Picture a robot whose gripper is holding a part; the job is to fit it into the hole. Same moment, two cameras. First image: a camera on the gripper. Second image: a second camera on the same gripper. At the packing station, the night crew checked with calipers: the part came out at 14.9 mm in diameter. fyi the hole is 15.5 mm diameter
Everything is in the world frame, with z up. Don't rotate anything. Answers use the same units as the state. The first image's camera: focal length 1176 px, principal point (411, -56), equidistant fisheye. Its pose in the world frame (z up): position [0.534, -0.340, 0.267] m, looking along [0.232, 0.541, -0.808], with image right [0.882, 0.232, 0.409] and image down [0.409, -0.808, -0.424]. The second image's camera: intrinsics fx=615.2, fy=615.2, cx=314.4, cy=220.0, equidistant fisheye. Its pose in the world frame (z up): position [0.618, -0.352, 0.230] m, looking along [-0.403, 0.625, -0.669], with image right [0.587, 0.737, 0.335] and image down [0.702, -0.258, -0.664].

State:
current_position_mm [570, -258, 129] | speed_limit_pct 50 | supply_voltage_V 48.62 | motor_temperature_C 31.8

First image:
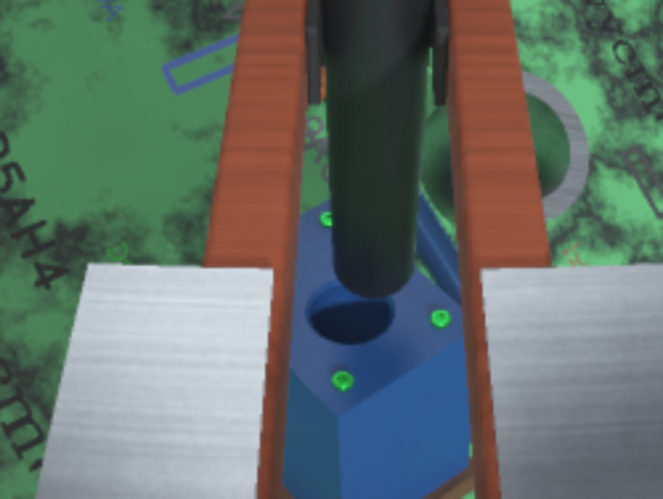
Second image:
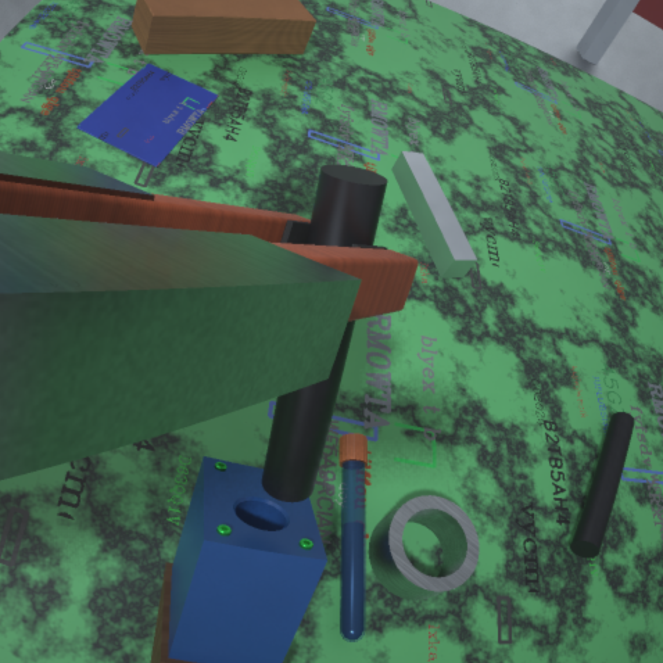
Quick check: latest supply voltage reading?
48.62 V
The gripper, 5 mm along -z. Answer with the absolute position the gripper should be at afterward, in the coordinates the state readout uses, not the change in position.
[570, -258, 124]
